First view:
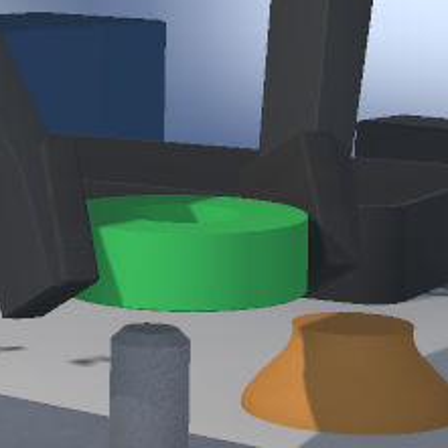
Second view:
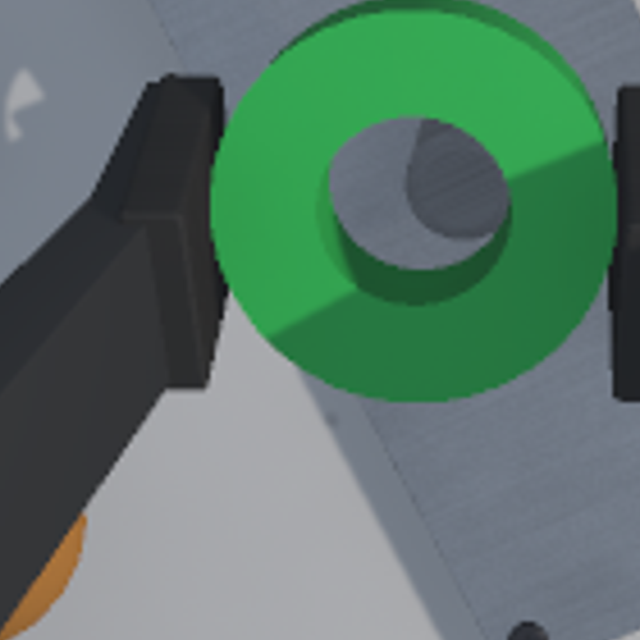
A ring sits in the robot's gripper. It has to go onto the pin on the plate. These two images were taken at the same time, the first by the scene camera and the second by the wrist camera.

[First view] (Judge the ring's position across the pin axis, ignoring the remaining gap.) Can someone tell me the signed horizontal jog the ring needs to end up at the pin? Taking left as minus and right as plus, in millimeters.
-5.1 mm
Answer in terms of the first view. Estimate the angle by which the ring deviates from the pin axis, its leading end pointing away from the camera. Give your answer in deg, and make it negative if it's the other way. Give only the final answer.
0
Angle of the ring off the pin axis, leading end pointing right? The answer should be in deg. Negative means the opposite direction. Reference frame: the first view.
1
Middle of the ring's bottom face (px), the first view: (180, 287)
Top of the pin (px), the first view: (150, 328)
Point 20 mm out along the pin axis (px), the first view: (152, 213)
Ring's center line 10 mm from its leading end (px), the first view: (181, 230)
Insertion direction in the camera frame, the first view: [-0.01, 1.00, 0.05]
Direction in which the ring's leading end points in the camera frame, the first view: [0.00, 1.00, 0.05]
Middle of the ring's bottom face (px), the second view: (420, 181)
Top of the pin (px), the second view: (462, 189)
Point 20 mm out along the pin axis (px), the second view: (454, 236)
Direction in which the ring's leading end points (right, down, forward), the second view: [0.00, -0.22, 0.98]
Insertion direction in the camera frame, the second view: [0.01, -0.22, 0.98]
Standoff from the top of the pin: 7.3 mm
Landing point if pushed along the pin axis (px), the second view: (424, 166)
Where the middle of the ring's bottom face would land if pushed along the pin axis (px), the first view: (180, 329)
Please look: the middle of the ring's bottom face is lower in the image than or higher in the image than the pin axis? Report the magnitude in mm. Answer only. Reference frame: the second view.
2.7 mm higher
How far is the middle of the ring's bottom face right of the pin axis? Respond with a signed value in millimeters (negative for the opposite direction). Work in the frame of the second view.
-4.4
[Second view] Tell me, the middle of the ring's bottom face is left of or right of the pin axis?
Left
